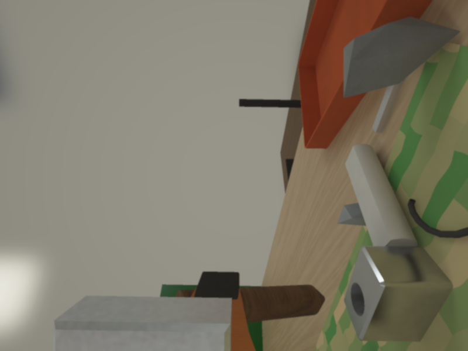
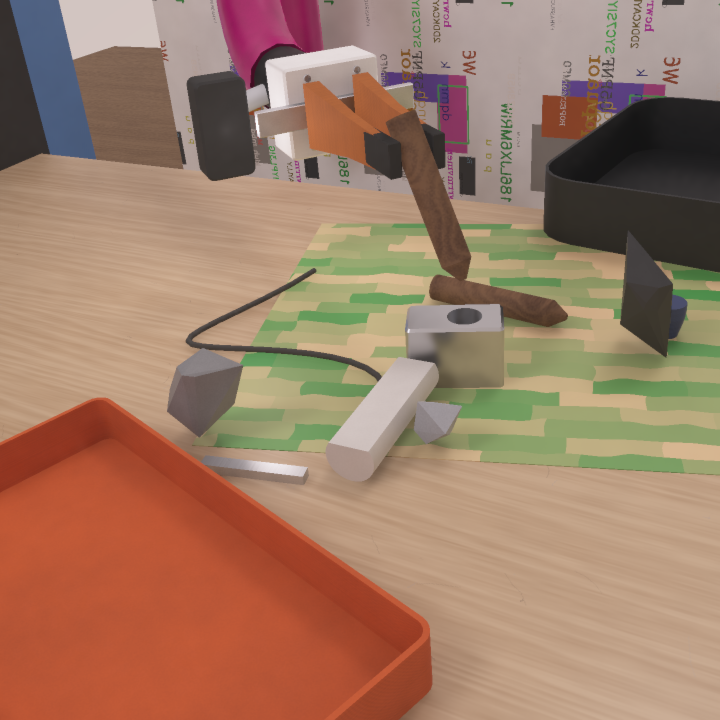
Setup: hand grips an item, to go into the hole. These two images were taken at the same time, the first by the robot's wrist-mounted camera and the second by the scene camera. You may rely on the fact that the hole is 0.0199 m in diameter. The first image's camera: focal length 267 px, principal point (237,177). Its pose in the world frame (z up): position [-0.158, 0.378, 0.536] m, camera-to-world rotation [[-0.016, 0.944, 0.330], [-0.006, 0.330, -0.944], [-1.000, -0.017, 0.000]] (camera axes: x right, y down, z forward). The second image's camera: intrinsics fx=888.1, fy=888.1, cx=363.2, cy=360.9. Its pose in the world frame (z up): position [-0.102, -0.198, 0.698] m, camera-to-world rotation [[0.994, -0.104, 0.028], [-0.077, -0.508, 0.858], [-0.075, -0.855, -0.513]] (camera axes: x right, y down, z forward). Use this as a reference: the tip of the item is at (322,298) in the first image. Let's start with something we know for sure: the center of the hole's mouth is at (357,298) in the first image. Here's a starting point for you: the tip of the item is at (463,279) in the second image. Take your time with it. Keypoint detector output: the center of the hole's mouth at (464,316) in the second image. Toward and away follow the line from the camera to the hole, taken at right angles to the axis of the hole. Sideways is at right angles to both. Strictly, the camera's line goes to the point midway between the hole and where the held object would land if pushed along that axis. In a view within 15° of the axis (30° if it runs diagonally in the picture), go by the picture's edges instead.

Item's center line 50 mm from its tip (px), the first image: (257,303)
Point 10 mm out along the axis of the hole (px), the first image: (341,298)
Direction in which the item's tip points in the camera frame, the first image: [0.88, 0.15, 0.46]
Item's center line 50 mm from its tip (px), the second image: (430,194)
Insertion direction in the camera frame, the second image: [0.08, 0.85, 0.51]
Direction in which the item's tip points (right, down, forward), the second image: [0.37, 0.92, 0.13]
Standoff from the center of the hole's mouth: 22.5 mm
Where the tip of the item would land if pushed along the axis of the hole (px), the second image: (464,315)
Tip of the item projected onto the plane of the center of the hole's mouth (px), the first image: (357,299)
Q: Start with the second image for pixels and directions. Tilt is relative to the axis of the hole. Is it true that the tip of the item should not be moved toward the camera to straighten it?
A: Yes
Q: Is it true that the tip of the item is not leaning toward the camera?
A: No
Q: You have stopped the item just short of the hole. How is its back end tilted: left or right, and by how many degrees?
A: Left, 20°
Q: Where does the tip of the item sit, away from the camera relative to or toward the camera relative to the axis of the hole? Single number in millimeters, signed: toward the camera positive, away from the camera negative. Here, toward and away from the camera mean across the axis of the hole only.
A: -0.5
